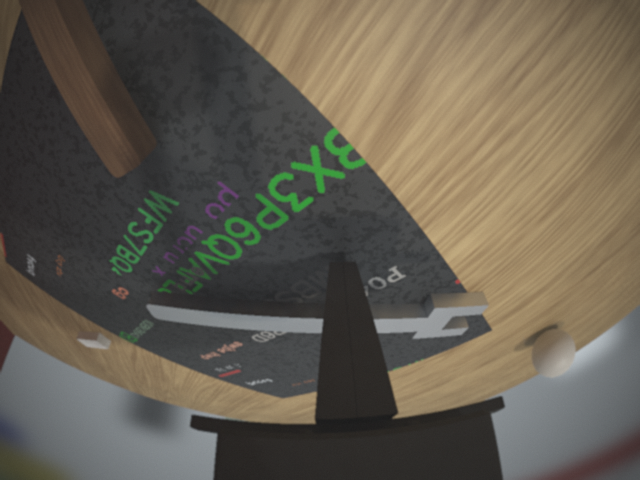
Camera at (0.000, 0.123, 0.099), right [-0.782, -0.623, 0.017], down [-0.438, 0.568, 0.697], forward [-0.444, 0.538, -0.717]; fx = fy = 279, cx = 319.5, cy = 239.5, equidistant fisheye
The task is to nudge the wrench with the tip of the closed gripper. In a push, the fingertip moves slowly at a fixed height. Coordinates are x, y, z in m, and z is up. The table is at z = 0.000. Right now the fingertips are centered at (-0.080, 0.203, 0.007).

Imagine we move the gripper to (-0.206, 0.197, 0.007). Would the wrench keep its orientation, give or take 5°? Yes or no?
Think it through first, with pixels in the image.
The push goes from (342, 271) to (462, 324).
In the image, it goes mostly right.
The center of mass is at (334, 318).
The push's line passes above the center of mass.
Pushing right, above the center of mass, turns it clockwise.
Answer: No

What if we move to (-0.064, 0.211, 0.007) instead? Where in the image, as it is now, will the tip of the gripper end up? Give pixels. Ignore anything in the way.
(308, 266)

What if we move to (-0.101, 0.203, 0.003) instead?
(368, 278)

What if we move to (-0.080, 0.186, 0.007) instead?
(364, 253)

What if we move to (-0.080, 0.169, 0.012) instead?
(392, 241)
